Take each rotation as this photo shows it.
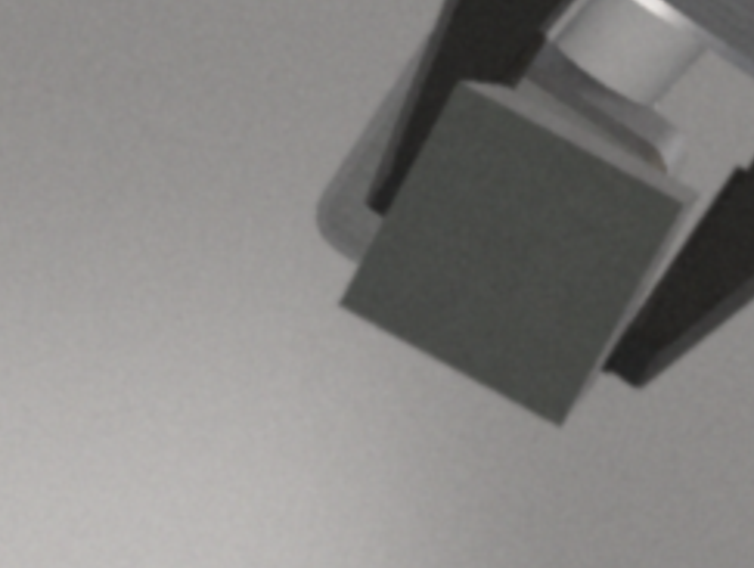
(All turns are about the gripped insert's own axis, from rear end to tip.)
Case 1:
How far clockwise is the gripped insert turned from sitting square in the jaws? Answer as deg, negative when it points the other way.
-5
